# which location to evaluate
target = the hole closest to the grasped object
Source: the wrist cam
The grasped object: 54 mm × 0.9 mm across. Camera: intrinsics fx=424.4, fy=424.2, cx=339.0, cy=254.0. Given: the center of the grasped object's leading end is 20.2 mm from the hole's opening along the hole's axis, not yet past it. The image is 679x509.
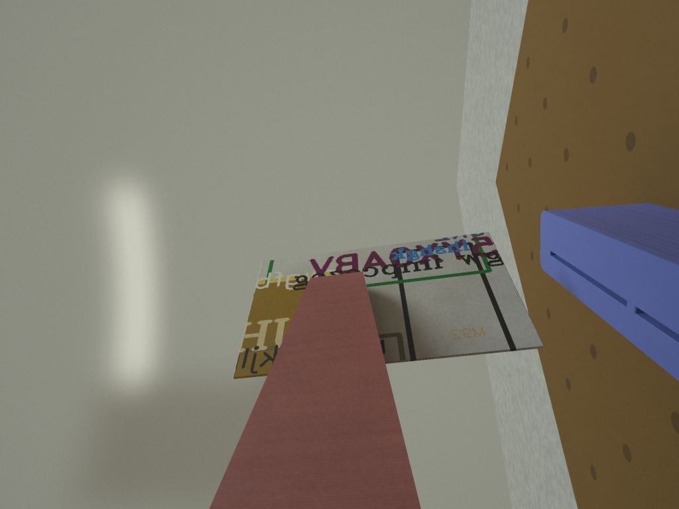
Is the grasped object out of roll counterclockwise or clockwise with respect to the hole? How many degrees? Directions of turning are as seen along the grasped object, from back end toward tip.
clockwise, 24°

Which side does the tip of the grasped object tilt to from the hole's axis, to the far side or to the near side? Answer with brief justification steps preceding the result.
If it were straight, the grasped object would be seen about 77° from end-on
It's seen about 75° from end-on
Its back end leans 77 - 75 = 2° to the near side, so its tip points to the far side
Answer: far side

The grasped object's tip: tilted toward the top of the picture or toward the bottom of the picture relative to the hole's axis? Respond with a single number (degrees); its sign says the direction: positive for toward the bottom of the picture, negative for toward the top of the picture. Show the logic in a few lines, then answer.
Tip at [512, 280]
50 mm back along its center line: [355, 299]
If it were straight, that would be at [355, 288]
The difference has a component of 10.3 px toward the bottom of the picture
At about 3.03 px/mm, that's 10.3 / 3.03 = 3.4 mm
Its back end leans asin(3.4 / 50) = 4° that way, so its tip points toward the top of the picture
Answer: -4
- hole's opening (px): [580, 273]
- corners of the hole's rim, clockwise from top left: [550, 251], [625, 300], [624, 306], [550, 255]
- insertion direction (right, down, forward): [0.99, -0.06, -0.15]
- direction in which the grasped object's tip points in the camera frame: [0.99, -0.13, -0.11]
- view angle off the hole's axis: 69°
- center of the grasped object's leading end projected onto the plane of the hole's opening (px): [580, 277]
